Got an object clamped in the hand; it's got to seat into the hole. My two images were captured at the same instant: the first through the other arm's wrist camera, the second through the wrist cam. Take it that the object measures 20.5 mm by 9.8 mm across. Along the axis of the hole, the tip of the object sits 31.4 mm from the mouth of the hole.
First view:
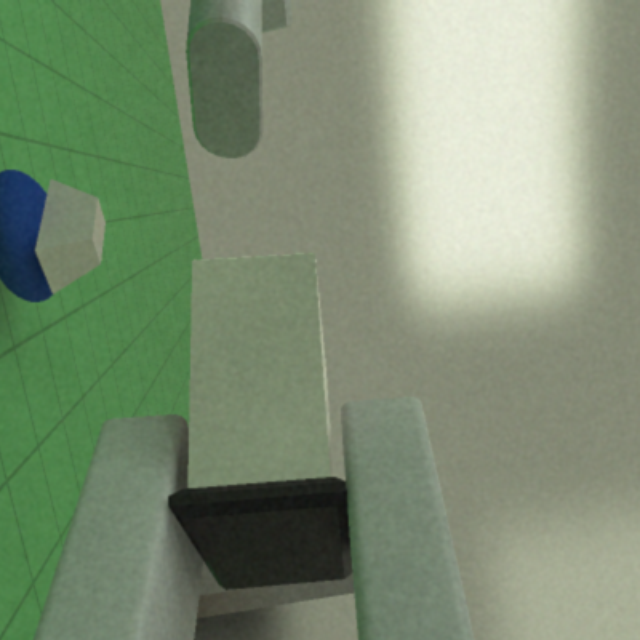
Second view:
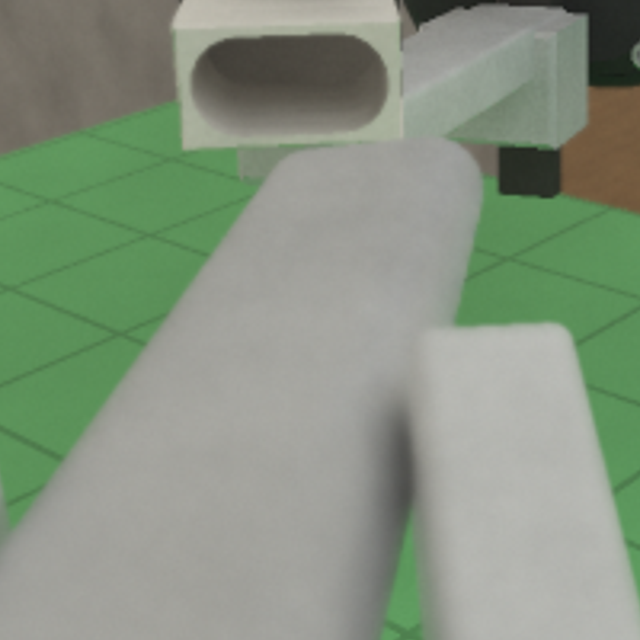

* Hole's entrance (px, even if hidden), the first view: [266, 316]
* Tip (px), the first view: [226, 94]
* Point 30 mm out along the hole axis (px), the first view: [261, 145]
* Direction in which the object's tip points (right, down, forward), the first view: [0.11, 0.80, -0.58]
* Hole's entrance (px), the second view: [290, 85]
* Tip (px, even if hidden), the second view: [374, 193]
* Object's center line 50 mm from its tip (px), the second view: [270, 414]
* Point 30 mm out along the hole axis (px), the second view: [286, 153]
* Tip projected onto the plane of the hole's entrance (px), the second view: [363, 116]
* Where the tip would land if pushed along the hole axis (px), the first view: [227, 280]

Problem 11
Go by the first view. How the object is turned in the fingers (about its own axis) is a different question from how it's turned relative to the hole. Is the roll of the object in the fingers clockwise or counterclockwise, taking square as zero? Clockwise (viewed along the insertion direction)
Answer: Counterclockwise

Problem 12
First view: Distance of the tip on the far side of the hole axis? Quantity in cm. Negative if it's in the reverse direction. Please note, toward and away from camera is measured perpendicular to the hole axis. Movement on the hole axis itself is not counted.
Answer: -0.73

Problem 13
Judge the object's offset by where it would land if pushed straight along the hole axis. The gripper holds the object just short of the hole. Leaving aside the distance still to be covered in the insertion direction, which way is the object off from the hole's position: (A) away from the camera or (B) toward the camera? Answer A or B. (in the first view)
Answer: B

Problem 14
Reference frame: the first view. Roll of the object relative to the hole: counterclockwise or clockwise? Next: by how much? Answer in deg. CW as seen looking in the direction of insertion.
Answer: Counterclockwise, 6°

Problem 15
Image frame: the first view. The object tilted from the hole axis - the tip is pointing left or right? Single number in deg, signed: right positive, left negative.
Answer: -1

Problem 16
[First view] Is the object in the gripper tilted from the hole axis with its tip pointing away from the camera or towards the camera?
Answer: Towards

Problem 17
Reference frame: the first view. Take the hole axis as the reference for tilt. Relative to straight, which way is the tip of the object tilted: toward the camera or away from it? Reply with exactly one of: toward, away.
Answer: toward

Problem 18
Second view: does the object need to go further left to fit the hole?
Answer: yes

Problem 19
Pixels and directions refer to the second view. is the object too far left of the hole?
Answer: no
